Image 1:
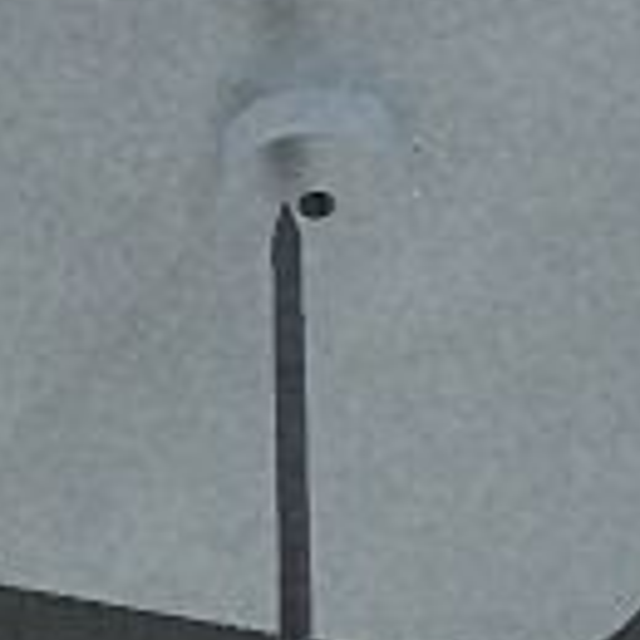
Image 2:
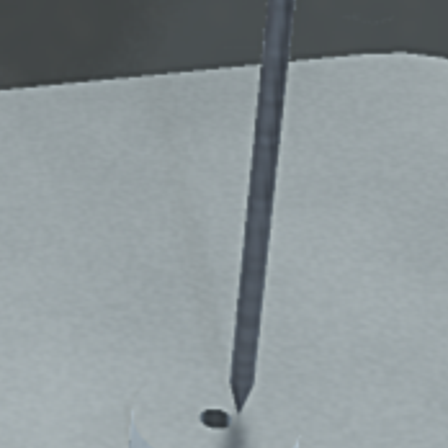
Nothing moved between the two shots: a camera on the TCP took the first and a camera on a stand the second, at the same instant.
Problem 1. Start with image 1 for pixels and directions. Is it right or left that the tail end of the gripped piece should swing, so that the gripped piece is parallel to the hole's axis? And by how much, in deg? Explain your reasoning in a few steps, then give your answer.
Tip at [285, 202]
30 mm back along its center line: [295, 601]
If it were straight, that would be at [295, 601]
The difference has a component of 0.0 px right
At about 17.14 px/mm, that's 0.0 / 17.14 = 0.0 mm
Its tail end leans asin(0.0 / 30) = 0° that way
So: 0°
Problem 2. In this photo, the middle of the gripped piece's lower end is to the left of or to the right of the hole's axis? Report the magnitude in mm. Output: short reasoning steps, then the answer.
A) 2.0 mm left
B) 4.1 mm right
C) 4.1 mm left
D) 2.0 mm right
Tip at [285, 202], hole at [316, 205]
Gap along the axis ≈ 0.2 mm
Pushed straight in, it lands at [285, 200]
Its miss has a component of 30.6 px left
Scale that way ≈ 15.36 px/mm
Offset = 30.6 / 15.36 = 2.0 mm
So: A
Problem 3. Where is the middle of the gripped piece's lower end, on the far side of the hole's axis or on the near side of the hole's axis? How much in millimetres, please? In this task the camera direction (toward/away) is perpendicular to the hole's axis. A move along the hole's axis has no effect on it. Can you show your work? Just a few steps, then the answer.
Image 1: tip at [285, 202], hole at [316, 205]
Image 2: tip at [238, 412], hole at [215, 418]
Let g be the gap along the axis, d the offset away from image 1's camera, and s the offset to the right in image 1
s ≈ -2.0 mm
In image 1 it looks -0.2 mm out along the axis: 0.75 g + 0.67 d + 0.01 s = -0.2
In image 2 it looks 1.7 mm across the axis (right is positive): -0.71 d - 0.7 s = 1.7
Solving: g = 0.1 mm, d = -0.4 mm
So: 0.4 mm to the near side
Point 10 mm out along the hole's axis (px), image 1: [320, 328]
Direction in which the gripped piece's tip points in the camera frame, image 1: [-0.02, -0.90, 0.43]
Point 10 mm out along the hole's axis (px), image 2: [225, 316]
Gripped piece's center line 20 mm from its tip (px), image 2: [260, 202]
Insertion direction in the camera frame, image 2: [0.03, 0.87, 0.48]
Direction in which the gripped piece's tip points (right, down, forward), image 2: [0.03, 0.87, 0.48]
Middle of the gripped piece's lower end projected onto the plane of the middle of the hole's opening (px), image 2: [238, 413]
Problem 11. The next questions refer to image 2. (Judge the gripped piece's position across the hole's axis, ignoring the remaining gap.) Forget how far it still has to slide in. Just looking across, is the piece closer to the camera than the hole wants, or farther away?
farther away
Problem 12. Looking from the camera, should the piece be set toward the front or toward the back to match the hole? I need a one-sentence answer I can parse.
It should be set toward the front.
